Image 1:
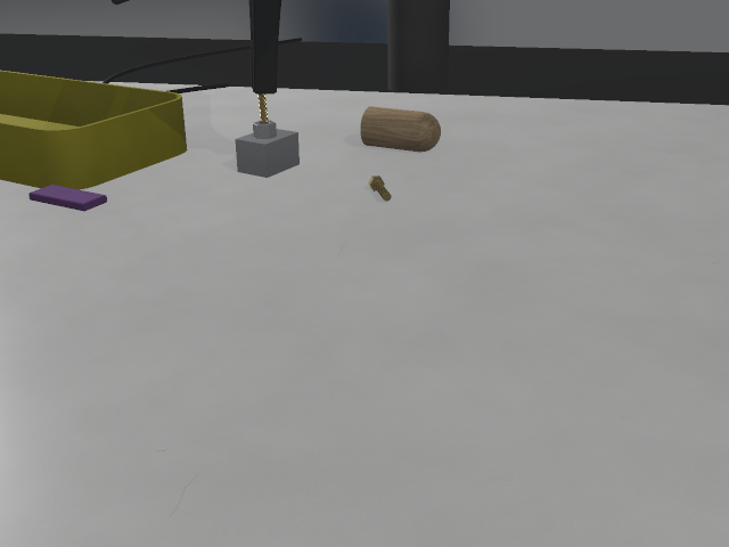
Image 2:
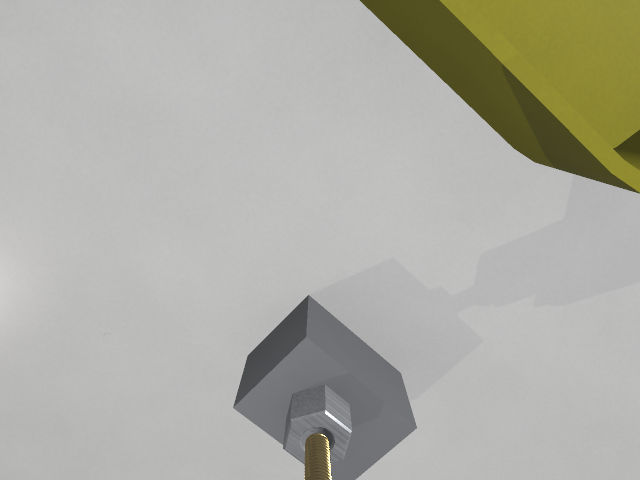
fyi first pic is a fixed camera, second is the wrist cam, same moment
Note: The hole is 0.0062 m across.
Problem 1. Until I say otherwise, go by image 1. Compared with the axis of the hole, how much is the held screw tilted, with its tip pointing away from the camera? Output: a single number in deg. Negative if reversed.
-1
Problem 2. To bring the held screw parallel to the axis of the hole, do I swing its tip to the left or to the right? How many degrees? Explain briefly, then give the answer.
Tip at [264, 122]
10 mm back along its center line: [262, 106]
If it were straight, that would be at [263, 106]
The difference has a component of 0.7 px to the left
At about 1.64 px/mm, that's 0.7 / 1.64 = 0.4 mm
Its back end leans asin(0.4 / 10) = 2° that way, so its tip points to the right
So: Left, 2 degrees
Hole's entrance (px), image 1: [264, 122]
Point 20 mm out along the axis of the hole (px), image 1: [262, 90]
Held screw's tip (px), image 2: [317, 442]
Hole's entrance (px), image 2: [317, 441]
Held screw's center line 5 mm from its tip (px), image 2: [317, 461]
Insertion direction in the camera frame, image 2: [0.00, -0.30, 0.95]
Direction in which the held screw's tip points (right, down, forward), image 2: [-0.02, -0.26, 0.97]
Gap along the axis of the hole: 0.3 mm
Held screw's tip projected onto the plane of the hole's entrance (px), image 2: [317, 442]
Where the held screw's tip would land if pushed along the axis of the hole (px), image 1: [264, 122]
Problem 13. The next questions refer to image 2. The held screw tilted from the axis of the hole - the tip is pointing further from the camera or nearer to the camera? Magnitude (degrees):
Further, 2 degrees
